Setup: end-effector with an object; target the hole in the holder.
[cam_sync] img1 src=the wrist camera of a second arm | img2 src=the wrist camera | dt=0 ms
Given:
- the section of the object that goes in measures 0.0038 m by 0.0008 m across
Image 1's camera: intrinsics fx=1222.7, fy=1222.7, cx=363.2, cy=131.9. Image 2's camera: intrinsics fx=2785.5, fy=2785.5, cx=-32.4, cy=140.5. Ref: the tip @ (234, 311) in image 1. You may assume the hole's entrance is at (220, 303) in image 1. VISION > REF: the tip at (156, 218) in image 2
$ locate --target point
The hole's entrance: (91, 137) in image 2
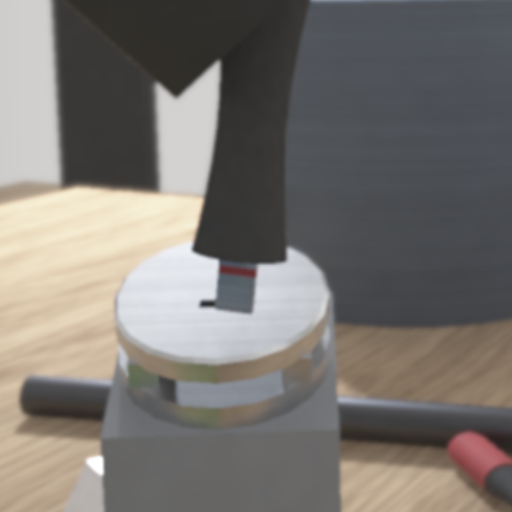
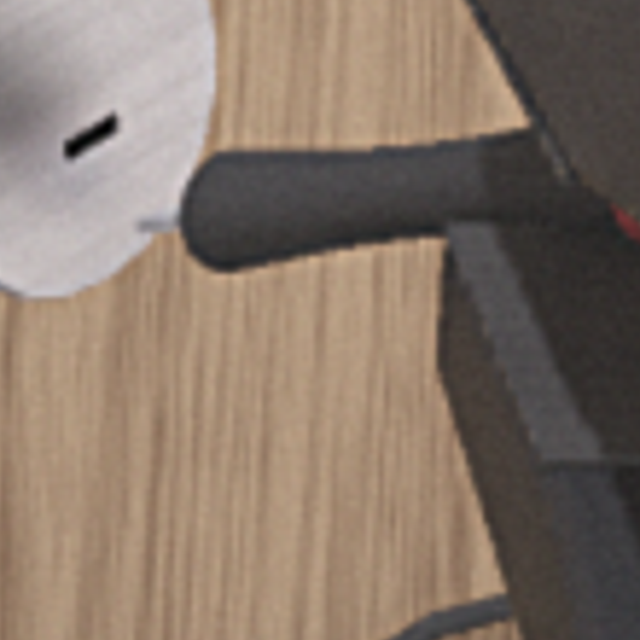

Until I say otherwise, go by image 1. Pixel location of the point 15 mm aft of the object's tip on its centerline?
(248, 161)

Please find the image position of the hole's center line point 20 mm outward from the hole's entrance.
(209, 129)

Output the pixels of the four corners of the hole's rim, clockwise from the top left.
(201, 300), (240, 299), (240, 305), (200, 307)

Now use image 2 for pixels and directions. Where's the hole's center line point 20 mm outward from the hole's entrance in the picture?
(372, 236)

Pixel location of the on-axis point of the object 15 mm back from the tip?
(366, 196)

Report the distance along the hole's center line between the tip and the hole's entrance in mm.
2.7 mm

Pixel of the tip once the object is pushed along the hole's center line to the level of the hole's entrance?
(122, 205)

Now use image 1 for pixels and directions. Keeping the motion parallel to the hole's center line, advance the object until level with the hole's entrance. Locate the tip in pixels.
(235, 333)

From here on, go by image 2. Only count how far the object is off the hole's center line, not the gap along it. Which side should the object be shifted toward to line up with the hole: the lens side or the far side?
the lens side

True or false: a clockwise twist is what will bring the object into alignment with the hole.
False

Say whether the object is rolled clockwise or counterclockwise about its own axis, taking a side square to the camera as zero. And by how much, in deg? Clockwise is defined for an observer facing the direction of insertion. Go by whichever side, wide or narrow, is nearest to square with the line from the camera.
Can't tell exactly from this view: probably between 1° counterclockwise and 33° counterclockwise. A closer look or another angle would help.

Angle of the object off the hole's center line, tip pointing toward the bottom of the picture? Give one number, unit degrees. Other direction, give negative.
19

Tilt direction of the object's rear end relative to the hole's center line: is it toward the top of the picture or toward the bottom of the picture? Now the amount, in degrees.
19° up

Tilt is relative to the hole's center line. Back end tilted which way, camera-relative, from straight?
Toward the camera.

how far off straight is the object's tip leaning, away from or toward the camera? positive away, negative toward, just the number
+6°

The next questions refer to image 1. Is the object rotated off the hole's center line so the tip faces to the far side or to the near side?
near side
